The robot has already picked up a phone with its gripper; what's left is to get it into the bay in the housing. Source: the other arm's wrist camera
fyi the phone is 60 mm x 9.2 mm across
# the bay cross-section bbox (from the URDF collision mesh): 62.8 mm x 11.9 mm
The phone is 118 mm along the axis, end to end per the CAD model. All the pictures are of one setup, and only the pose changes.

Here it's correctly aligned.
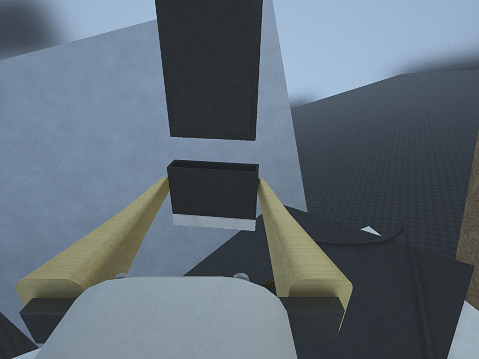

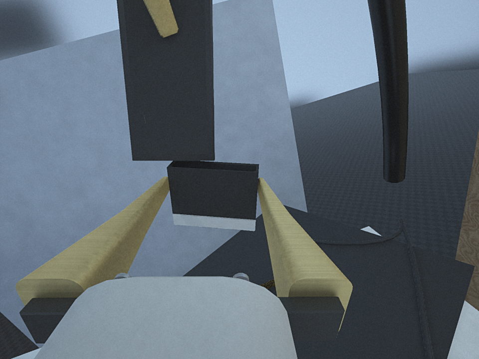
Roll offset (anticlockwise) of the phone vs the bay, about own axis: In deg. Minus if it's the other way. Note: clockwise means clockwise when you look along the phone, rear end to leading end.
8

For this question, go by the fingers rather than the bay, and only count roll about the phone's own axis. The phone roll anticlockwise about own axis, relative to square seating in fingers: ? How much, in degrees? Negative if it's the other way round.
-22

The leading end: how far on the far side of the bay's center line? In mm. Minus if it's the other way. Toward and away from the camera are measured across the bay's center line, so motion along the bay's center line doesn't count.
8.9

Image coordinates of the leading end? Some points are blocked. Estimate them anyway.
(174, 159)

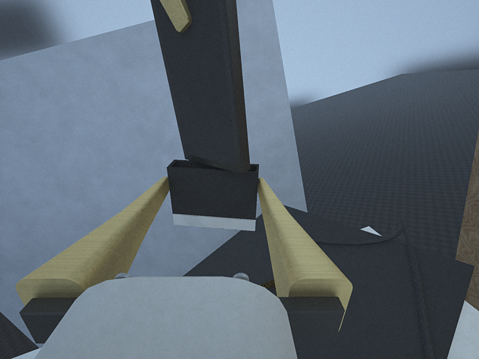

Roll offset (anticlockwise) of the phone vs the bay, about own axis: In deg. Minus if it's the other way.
-34

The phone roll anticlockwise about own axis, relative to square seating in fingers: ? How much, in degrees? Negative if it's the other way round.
0

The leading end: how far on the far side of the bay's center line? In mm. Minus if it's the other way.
-3.2

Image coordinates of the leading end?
(214, 163)

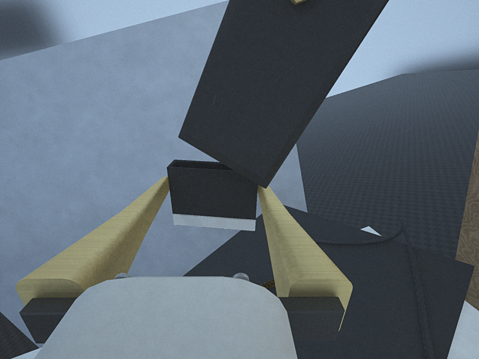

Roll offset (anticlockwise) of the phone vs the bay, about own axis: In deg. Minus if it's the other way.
-10

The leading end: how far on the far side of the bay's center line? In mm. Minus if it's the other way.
-31.6

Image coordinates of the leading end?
(223, 160)

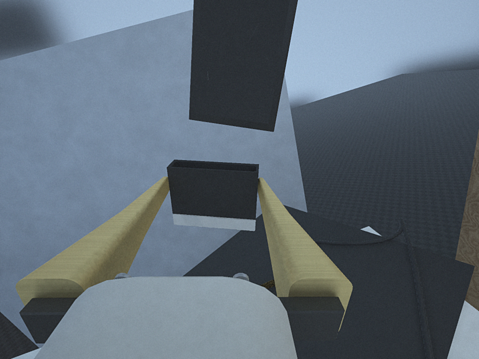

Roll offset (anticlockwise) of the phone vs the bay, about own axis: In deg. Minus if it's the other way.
-1

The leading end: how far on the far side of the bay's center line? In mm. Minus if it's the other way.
3.0

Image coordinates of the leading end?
(231, 124)

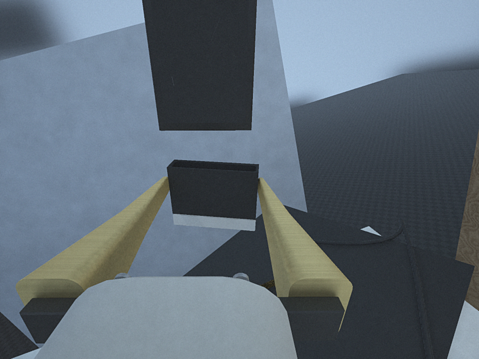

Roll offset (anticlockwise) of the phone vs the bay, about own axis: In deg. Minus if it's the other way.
11

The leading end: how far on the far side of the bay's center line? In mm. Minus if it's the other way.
-5.5

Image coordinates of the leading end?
(206, 128)

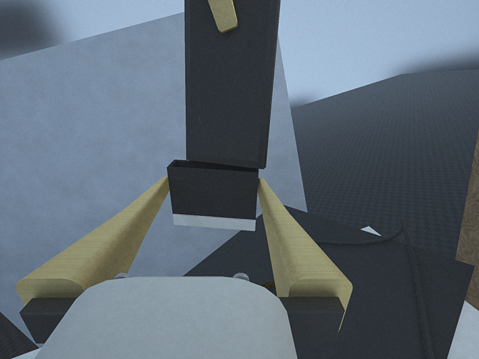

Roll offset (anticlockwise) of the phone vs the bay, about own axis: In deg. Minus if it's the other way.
-12

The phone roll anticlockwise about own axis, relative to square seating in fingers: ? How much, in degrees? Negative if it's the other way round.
-12

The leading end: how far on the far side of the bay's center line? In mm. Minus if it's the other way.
-3.1

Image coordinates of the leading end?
(224, 163)

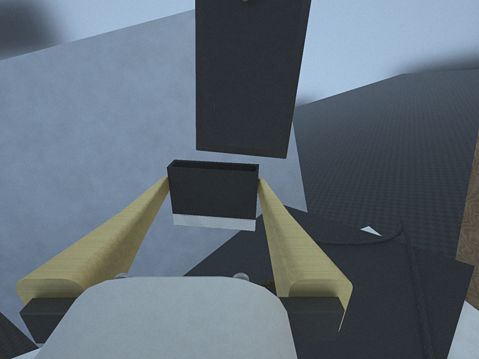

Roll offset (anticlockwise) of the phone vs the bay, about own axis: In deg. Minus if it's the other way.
0

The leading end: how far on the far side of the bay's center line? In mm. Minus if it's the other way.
-13.6

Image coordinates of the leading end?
(241, 152)
